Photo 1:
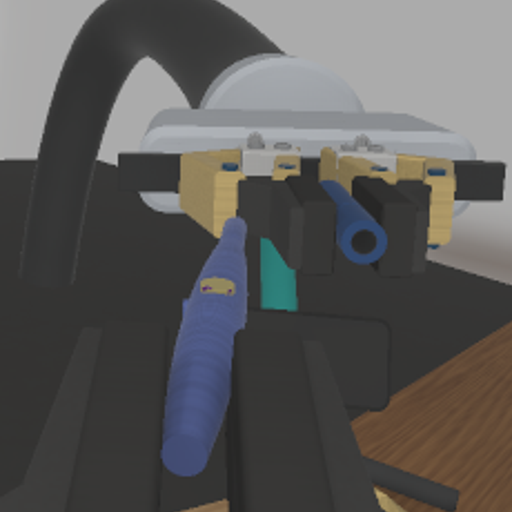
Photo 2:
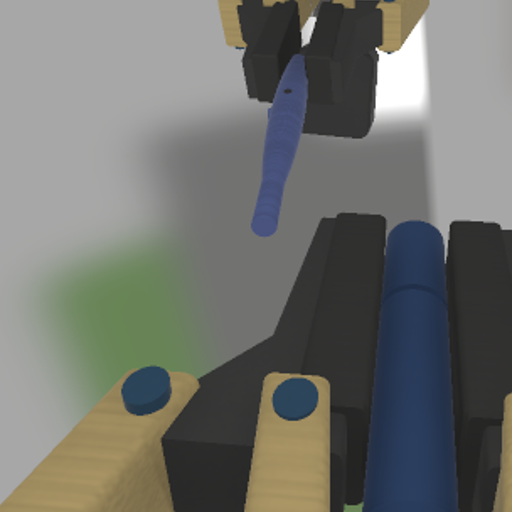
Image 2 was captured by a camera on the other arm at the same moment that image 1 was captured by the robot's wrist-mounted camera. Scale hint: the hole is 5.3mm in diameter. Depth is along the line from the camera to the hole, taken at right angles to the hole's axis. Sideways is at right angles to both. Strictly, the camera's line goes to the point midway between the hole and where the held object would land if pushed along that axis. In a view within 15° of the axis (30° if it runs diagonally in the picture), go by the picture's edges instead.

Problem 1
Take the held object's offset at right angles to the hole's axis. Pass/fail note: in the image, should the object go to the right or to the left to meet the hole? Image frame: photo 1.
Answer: To the right
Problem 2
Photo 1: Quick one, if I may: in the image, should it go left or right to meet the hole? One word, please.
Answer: right
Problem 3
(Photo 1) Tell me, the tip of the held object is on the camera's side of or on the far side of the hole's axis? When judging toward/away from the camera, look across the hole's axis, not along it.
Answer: Camera's side
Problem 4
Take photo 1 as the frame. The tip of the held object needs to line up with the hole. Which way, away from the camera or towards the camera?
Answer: Away
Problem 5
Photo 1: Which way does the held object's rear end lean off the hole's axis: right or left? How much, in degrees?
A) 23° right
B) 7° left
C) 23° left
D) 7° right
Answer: B
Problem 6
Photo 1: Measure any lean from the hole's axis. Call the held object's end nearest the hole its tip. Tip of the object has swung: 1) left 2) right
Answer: 2
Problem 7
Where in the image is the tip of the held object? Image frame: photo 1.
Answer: (235, 227)
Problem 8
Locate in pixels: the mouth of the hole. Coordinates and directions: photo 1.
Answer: (364, 242)
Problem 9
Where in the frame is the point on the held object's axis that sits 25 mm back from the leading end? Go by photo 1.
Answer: (226, 267)
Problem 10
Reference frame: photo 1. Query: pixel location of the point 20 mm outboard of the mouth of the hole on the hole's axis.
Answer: (387, 271)
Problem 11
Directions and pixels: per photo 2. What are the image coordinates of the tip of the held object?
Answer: (263, 227)
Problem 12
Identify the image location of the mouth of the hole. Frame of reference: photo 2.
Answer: (415, 244)
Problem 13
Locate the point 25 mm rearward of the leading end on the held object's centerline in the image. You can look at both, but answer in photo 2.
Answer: (278, 156)
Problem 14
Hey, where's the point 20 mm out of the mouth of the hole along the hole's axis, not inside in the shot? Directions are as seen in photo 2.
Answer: (416, 181)
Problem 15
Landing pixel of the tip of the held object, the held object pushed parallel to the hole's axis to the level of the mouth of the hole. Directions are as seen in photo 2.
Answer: (252, 253)
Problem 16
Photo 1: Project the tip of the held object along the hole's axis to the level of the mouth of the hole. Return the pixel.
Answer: (233, 218)
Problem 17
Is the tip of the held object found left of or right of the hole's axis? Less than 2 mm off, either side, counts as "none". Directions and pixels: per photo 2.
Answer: Left
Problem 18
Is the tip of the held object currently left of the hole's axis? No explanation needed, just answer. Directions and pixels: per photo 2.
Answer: Yes
